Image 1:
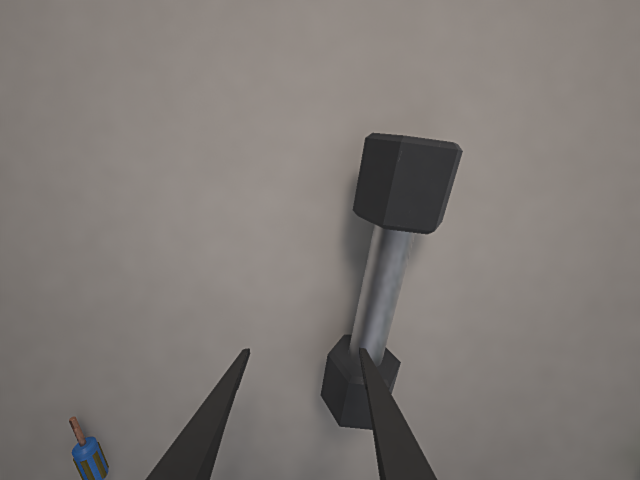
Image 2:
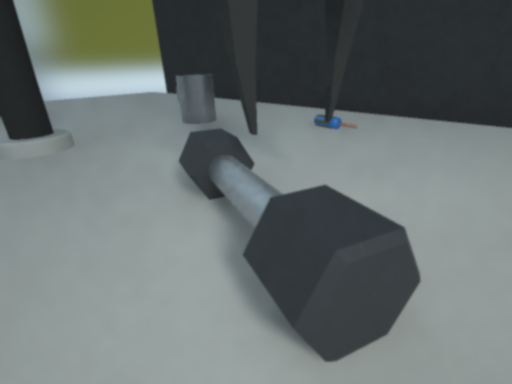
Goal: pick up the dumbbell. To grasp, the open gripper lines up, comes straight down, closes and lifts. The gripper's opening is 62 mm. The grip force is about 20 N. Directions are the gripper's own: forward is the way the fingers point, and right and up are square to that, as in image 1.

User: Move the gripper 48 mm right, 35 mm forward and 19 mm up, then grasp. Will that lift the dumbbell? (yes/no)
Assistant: yes
